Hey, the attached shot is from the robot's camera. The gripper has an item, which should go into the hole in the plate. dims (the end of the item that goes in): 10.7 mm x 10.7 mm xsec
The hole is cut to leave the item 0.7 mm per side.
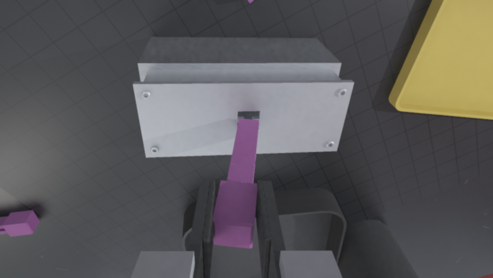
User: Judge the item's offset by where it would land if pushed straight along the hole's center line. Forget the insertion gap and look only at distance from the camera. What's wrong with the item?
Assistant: Too far from the camera.

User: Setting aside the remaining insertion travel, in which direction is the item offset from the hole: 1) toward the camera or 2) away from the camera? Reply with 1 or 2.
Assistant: 2

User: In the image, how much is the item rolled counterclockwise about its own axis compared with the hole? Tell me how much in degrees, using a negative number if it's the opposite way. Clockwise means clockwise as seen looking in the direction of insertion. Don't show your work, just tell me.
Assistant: 0.3

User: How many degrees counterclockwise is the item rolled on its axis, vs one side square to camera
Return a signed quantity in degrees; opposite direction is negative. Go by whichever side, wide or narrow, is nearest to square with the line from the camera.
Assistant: 4.5

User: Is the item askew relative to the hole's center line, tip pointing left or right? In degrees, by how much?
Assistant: right, 11.9°
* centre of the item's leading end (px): (248, 127)
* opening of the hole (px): (248, 120)
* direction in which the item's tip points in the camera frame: [0.09, -0.61, 0.78]
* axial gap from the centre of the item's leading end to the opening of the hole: 3.2 mm
